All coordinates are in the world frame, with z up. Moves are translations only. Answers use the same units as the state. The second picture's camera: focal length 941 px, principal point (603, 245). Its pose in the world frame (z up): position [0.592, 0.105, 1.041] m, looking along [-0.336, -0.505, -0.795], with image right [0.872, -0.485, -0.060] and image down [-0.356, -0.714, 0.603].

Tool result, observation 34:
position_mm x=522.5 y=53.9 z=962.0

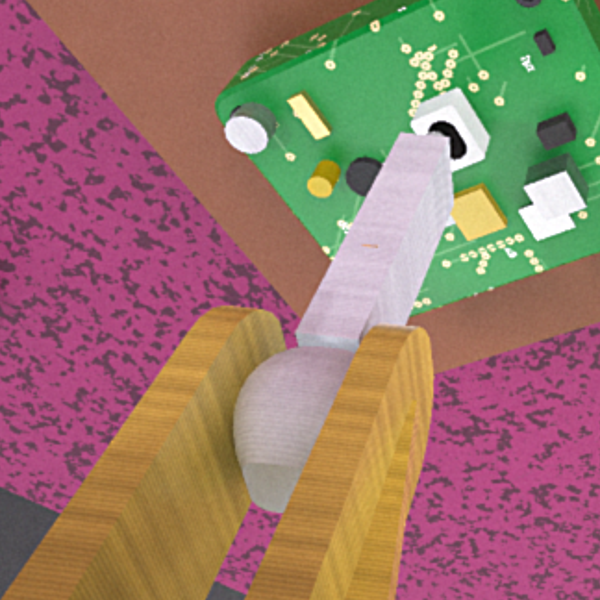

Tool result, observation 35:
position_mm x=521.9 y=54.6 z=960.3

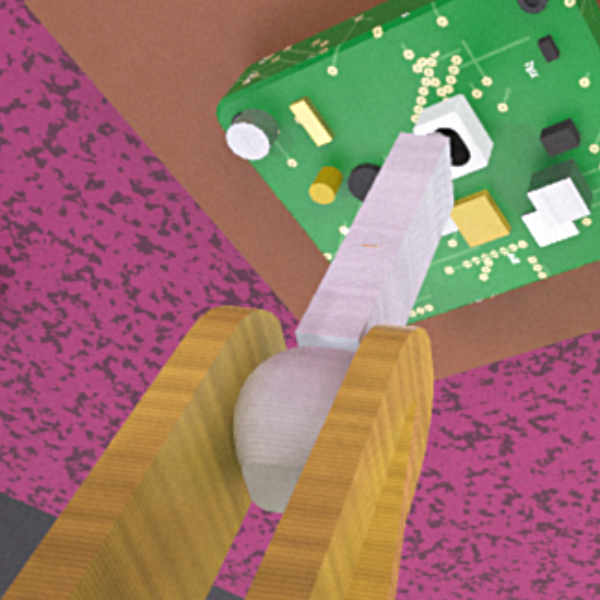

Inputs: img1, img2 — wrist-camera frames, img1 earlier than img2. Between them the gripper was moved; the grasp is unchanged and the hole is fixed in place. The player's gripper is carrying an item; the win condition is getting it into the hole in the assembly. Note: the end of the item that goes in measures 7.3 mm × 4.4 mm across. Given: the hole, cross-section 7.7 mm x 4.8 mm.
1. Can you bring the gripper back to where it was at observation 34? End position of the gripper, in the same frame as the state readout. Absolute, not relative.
x=522.5 y=53.9 z=962.0

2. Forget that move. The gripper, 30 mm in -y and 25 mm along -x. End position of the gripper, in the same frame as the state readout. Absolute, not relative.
x=496.9 y=24.6 z=960.3
